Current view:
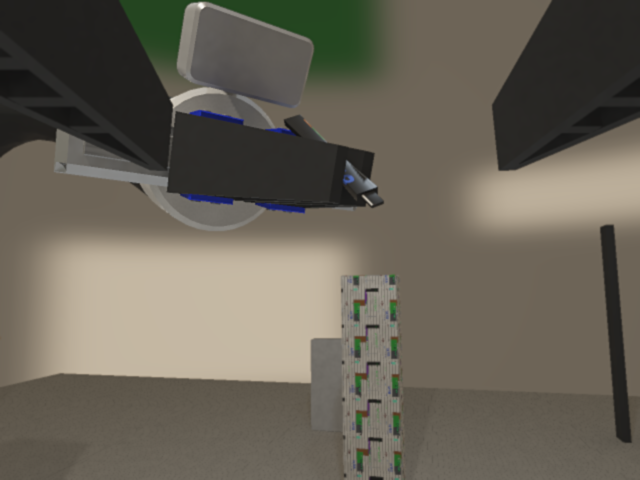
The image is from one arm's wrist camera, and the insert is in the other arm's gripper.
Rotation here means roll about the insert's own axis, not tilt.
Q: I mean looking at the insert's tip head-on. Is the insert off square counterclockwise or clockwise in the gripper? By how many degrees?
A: 29 degrees counterclockwise
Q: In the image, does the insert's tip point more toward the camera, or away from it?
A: Toward
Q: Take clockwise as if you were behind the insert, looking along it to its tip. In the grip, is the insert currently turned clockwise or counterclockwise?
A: Clockwise
